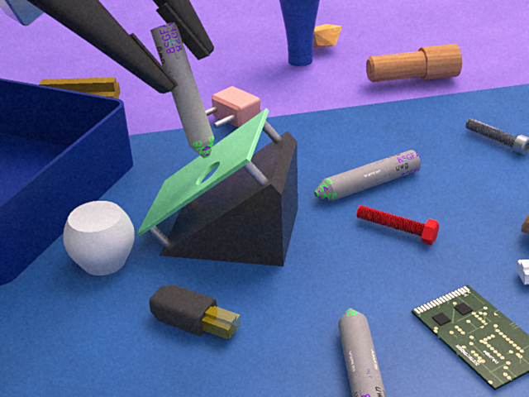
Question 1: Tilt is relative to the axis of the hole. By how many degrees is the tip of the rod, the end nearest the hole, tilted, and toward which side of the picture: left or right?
25° to the left

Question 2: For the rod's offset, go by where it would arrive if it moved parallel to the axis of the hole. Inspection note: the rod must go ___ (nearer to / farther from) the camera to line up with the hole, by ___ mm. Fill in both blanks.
Nearer to, 7 mm

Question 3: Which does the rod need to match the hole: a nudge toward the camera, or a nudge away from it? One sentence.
It needs a nudge toward the camera.

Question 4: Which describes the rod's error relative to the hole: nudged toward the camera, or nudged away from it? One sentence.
It's nudged away from the camera.

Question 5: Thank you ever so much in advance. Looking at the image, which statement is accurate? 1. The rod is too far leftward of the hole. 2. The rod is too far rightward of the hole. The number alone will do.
2

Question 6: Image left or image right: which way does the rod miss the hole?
Image right

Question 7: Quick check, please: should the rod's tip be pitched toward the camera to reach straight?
No

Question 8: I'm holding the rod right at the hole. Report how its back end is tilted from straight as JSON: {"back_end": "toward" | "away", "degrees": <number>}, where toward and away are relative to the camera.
{"back_end": "away", "degrees": 8}

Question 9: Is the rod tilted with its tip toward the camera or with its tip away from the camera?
It's tilted 8° with its tip toward the camera.
